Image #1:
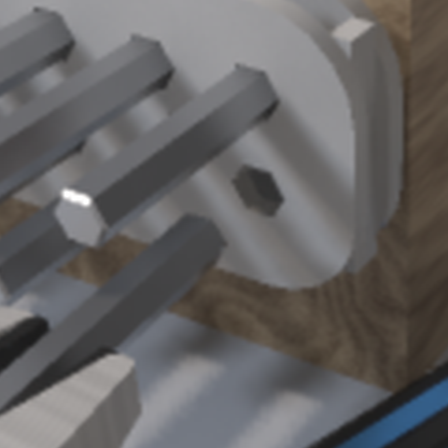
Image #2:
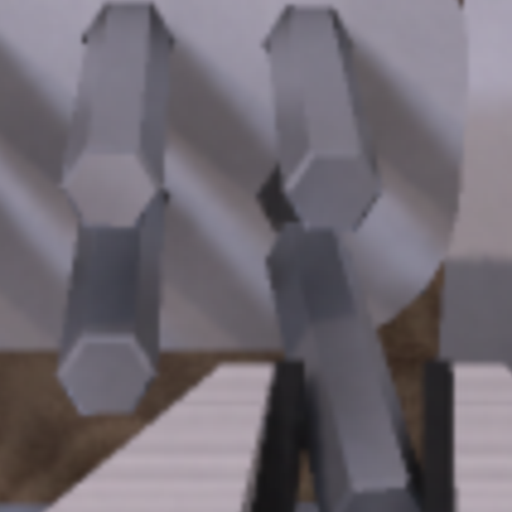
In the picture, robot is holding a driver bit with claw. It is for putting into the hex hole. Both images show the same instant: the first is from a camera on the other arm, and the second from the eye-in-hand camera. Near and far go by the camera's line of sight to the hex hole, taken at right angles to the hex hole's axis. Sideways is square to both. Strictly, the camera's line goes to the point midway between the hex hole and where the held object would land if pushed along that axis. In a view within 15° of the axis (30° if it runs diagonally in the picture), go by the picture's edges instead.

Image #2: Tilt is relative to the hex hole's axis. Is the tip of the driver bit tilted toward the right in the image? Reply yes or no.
no
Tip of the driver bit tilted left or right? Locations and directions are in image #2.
Left
